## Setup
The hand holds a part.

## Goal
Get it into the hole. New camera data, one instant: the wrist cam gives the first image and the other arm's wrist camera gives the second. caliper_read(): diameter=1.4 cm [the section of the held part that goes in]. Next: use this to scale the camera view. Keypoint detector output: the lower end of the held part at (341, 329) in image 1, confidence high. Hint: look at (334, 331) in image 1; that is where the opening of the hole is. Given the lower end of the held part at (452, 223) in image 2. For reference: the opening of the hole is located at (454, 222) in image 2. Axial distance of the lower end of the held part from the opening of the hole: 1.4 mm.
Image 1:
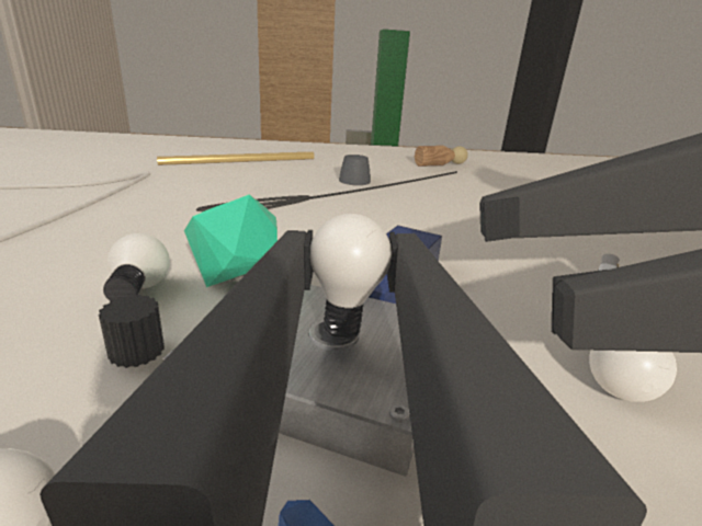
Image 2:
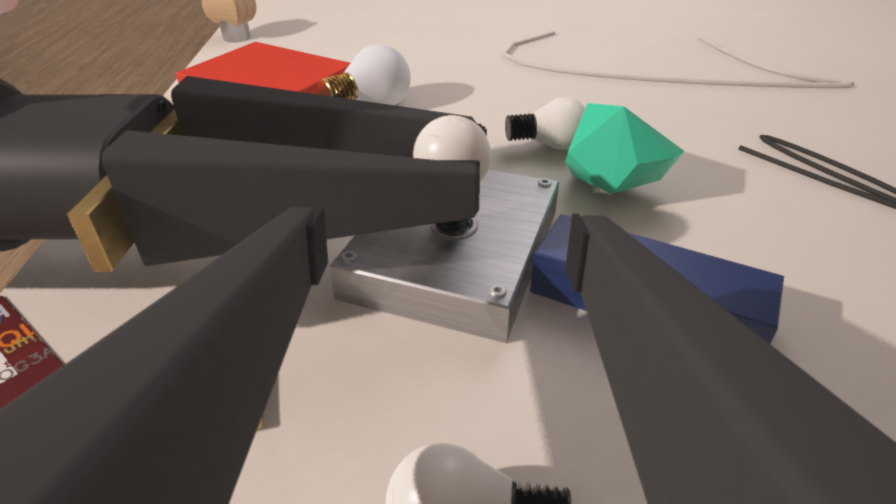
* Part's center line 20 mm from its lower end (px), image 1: (347, 281)
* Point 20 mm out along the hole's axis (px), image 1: (336, 283)
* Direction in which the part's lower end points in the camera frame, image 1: [-0.11, 0.90, 0.43]
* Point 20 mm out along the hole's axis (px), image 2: (454, 178)
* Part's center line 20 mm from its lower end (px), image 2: (452, 180)
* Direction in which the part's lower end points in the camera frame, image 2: [0.01, 0.75, 0.66]
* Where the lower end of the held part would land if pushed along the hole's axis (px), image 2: (452, 226)
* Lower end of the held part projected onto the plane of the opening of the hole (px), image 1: (341, 332)
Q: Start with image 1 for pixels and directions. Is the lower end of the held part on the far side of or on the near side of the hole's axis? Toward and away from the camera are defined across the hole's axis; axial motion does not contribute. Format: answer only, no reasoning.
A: Near side
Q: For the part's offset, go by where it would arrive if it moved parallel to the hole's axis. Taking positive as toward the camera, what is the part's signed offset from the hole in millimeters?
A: +0.8 mm
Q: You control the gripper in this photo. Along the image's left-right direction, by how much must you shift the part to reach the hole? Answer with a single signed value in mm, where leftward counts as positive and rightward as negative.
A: +2.6 mm
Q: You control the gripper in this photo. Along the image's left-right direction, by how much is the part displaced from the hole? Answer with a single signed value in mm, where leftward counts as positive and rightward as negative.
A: -2.6 mm
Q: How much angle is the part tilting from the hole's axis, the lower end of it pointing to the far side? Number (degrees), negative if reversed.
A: 0
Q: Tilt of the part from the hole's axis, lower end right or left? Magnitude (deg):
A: 3 degrees left
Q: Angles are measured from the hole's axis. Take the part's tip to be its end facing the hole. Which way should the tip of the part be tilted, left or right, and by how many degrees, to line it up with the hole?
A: Right, 3 degrees
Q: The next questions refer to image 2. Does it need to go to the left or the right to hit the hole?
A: right
